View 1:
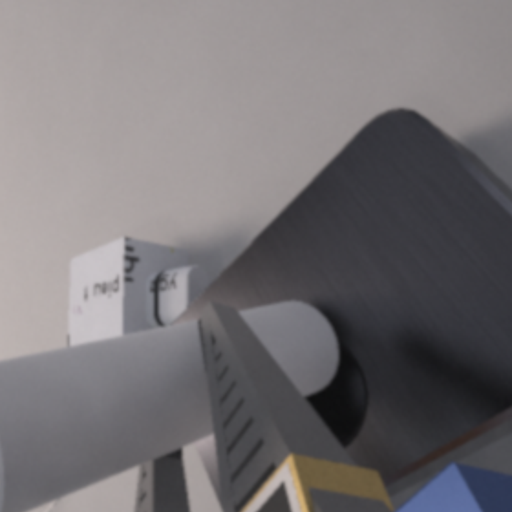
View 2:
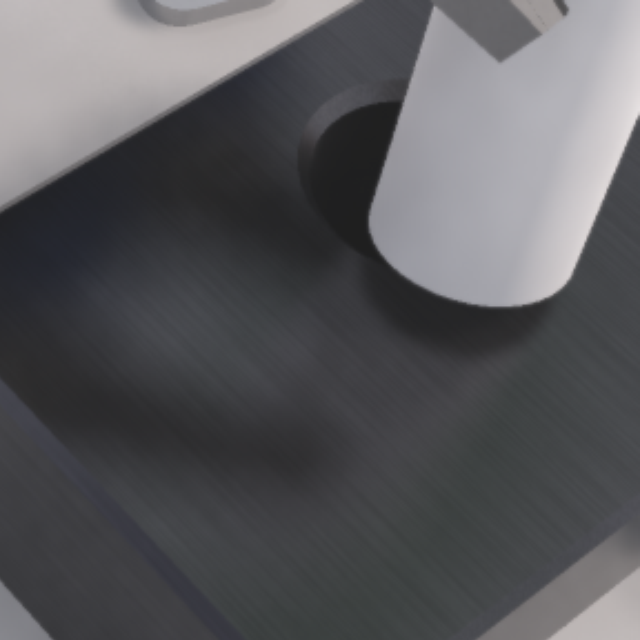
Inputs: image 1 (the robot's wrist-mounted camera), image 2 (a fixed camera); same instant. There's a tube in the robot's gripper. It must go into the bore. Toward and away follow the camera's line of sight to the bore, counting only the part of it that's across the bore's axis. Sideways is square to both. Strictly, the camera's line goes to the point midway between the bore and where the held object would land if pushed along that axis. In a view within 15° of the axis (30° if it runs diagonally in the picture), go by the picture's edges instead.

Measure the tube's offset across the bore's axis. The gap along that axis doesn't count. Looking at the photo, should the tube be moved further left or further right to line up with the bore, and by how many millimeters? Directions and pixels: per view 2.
Further left, 8.3 mm

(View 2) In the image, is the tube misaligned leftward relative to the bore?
No

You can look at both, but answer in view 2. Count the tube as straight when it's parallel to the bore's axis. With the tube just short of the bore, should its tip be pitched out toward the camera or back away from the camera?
Back away from the camera

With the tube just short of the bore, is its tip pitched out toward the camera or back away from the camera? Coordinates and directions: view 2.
Out toward the camera

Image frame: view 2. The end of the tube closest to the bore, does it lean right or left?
It leans right.

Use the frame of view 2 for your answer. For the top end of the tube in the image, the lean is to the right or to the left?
left

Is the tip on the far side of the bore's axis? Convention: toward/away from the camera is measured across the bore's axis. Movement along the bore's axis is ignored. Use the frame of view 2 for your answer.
No
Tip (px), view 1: (296, 347)
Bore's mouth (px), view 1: (310, 392)
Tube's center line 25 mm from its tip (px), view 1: (236, 365)
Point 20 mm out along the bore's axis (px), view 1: (264, 395)
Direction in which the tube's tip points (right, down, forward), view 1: [0.74, -0.09, 0.66]
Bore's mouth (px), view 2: (425, 176)
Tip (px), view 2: (471, 237)
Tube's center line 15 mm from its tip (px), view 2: (507, 138)
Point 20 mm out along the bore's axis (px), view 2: (475, 65)
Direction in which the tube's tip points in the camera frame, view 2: [-0.08, 0.67, 0.74]
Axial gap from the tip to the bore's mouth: 2.8 mm
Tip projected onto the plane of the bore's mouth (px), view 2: (464, 251)
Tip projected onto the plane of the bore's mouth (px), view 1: (302, 347)

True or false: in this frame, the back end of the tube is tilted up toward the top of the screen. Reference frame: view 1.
False

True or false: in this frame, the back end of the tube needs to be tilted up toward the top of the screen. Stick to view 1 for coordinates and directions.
True

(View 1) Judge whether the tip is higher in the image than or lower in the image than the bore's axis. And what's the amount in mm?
Higher, 12.2 mm

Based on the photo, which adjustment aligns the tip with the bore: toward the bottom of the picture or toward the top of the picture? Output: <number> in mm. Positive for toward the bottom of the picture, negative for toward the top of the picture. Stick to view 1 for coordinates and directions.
12.2
